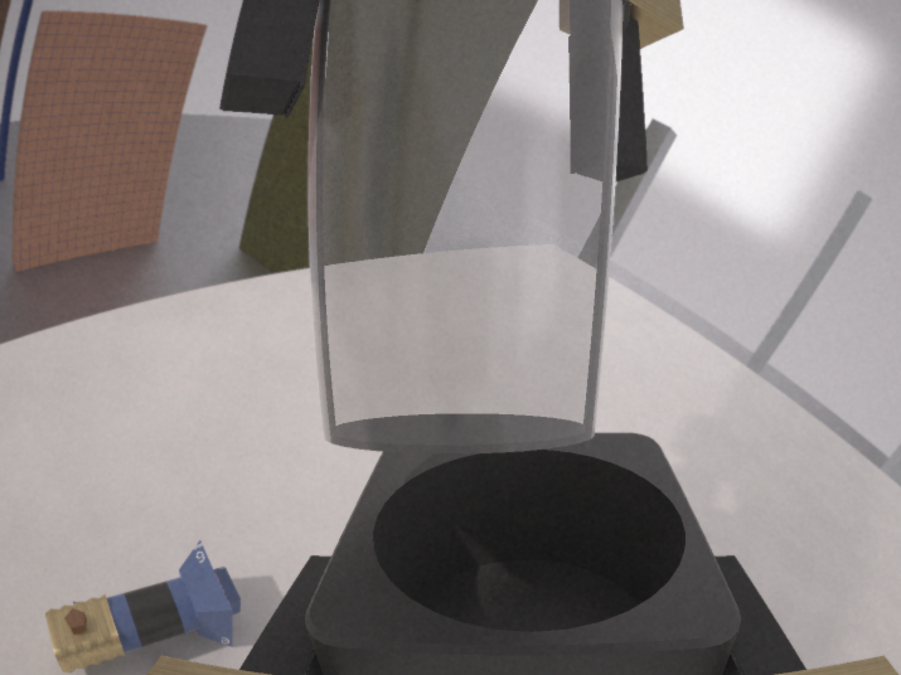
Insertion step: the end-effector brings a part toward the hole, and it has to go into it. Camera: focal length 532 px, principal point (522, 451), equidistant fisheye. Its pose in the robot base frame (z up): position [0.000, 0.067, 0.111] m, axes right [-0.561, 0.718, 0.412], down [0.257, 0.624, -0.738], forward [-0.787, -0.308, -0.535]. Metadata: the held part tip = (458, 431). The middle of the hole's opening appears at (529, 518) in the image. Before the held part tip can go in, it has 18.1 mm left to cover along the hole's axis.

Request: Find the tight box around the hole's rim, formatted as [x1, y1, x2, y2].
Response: [373, 449, 684, 630]

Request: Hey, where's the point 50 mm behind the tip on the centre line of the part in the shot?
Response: (462, 149)

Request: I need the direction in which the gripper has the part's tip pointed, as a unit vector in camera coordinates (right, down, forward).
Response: [-0.01, 0.99, 0.16]

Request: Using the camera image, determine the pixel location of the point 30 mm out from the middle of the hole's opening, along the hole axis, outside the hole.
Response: (530, 363)

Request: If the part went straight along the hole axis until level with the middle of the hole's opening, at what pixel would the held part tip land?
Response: (464, 519)

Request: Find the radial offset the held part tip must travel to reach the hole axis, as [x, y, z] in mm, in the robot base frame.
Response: [-7.1, 8.6, 5.0]

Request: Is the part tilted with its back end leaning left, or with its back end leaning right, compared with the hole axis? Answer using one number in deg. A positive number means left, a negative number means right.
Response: -1

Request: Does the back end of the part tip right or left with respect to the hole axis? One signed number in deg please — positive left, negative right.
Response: -1

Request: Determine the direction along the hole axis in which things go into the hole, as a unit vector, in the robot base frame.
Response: [-0.12, 0.42, -0.90]

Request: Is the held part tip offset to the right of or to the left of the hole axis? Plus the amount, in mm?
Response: left, 12.2 mm

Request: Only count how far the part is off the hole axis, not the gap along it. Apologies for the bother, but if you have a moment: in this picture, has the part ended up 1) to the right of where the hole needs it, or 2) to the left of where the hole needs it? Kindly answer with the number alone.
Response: 2

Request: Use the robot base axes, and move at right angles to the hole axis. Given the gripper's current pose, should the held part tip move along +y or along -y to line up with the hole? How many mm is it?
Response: +y, 8.6 mm

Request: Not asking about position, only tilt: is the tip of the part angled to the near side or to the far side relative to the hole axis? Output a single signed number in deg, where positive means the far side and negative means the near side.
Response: -17

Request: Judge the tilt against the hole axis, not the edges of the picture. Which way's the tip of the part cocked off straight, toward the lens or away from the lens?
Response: Toward

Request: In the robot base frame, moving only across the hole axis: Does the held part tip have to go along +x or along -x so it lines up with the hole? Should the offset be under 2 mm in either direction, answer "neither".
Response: -x
